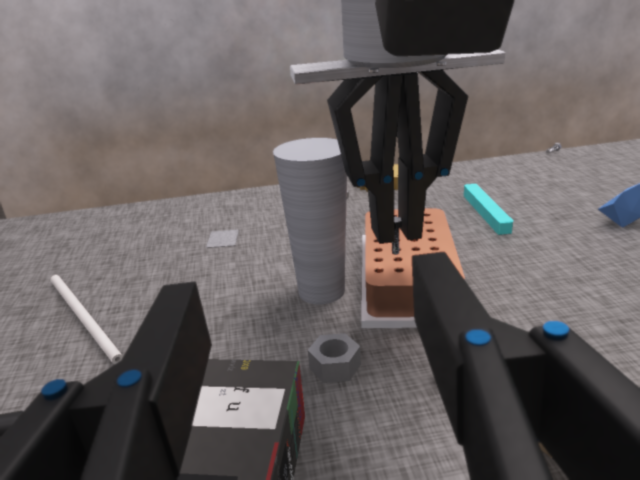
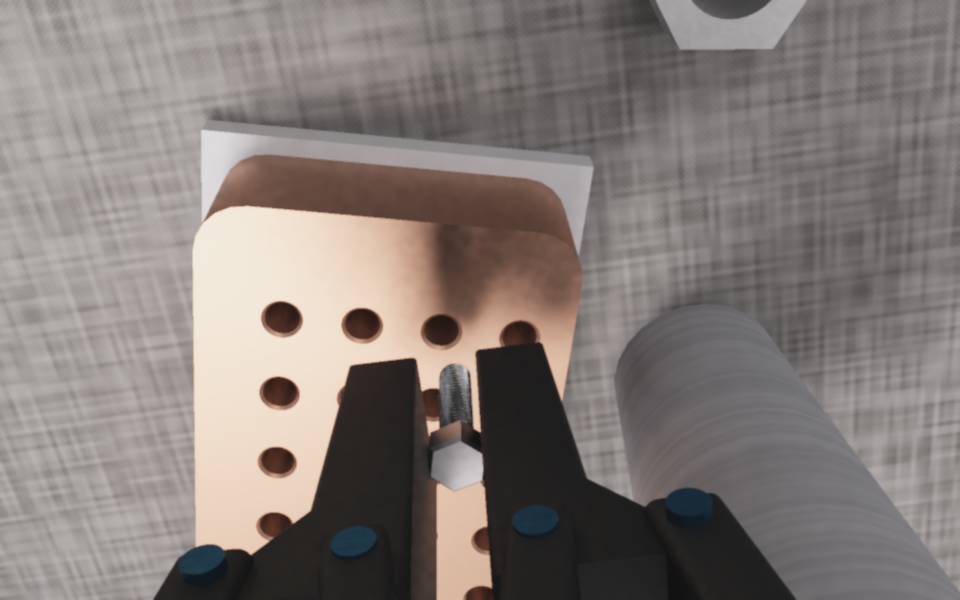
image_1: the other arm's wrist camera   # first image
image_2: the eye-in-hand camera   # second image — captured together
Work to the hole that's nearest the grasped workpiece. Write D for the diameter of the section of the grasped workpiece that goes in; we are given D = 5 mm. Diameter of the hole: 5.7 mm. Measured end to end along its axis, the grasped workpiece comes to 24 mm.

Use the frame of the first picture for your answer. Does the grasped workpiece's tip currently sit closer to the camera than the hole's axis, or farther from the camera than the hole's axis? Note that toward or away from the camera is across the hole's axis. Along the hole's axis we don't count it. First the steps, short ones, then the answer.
The first picture: tip at (395, 253), hole at (399, 269)
The second picture: tip at (454, 376), hole at (441, 332)
Let g be the gap along the axis, d the offset away from the first picture's camera, and s the offset to the right in the first picture
s ≈ -2.1 mm
In the first picture it looks 10.5 mm out along the axis: 0.86 g + 0.5 d = 10.5
In the second picture it looks 6.8 mm out along the axis: 0.48 g + 0.86 d - 0.13 s = 6.8
Solving: g = 11.5 mm, d = 1.1 mm
=> farther
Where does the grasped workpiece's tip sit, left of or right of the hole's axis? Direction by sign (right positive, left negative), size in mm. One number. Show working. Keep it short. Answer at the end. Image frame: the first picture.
Tip at (395, 253), hole at (399, 269)
Gap along the axis ≈ 11.5 mm
Pushed straight in, it lands at (395, 268)
Its miss has a component of 3.4 px left
Scale that way ≈ 1.58 px/mm
Offset = 3.4 / 1.58 = 2.2 mm
=> -2.2
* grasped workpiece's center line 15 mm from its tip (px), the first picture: (395, 232)
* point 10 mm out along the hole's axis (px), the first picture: (398, 256)
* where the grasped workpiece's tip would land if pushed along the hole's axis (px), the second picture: (453, 339)
